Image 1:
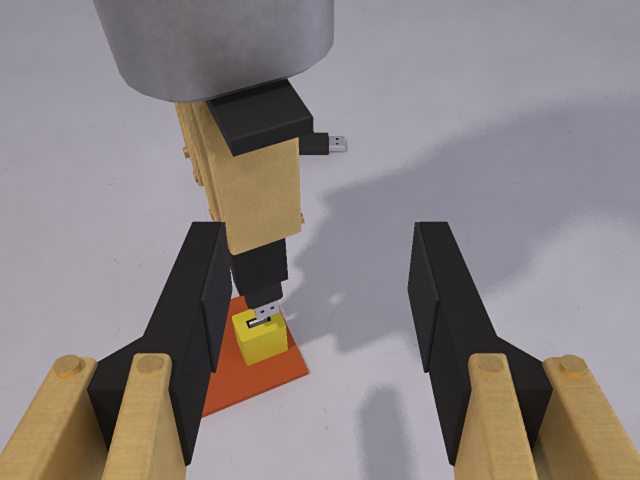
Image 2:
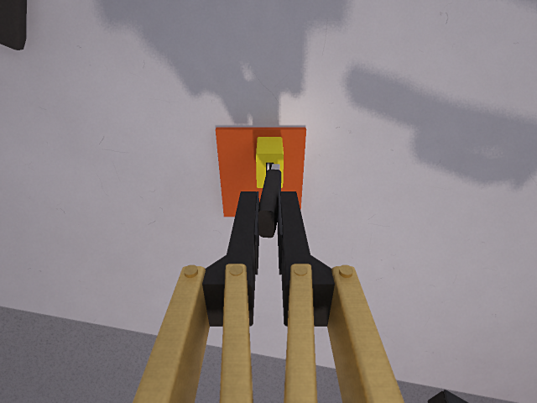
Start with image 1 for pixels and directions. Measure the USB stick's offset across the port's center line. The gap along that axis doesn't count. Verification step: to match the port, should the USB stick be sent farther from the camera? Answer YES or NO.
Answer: YES
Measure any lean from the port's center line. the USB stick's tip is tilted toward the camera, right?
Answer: yes
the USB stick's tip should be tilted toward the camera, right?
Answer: no
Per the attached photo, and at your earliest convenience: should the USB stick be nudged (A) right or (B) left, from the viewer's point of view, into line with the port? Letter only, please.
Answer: B
